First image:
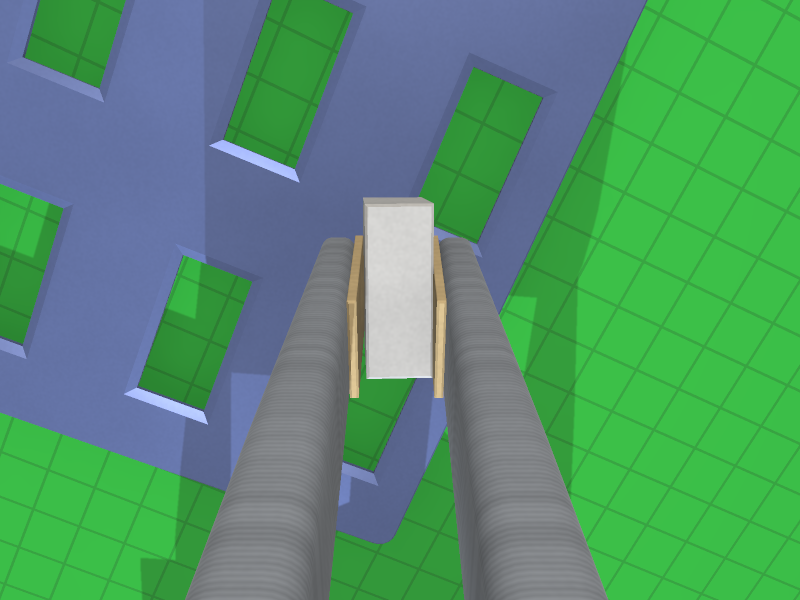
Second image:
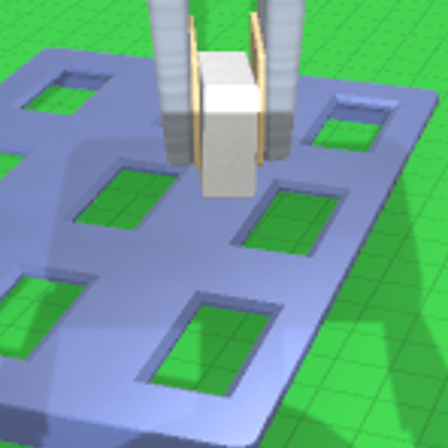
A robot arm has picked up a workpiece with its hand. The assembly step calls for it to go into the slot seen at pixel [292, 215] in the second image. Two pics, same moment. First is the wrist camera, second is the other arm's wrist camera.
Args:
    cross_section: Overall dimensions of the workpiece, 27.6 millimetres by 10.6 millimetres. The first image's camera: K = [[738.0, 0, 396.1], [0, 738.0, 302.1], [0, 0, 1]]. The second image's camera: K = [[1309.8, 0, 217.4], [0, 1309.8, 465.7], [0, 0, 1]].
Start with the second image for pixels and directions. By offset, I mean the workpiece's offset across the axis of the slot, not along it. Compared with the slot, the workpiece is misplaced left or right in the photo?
Left
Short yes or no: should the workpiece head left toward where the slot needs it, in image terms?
No
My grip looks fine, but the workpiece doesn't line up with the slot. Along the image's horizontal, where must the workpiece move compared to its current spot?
To the right of it.
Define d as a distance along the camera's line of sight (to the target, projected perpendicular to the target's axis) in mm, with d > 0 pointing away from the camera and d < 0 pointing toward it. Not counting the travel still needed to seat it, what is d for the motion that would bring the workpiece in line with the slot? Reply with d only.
21
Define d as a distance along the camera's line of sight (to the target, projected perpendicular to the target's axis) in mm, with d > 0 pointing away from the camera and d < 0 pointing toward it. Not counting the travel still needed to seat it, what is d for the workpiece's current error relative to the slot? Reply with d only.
-21
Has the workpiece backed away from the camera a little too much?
No
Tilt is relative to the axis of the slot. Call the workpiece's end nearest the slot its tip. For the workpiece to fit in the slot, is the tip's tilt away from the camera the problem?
No
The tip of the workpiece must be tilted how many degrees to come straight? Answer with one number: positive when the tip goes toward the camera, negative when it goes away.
-5°
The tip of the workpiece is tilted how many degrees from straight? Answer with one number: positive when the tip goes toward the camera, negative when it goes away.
+5°
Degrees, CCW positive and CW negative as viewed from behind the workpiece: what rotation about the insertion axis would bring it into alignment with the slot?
-23°
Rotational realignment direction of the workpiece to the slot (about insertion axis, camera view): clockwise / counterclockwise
clockwise
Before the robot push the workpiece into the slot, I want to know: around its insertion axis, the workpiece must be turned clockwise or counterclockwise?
Clockwise
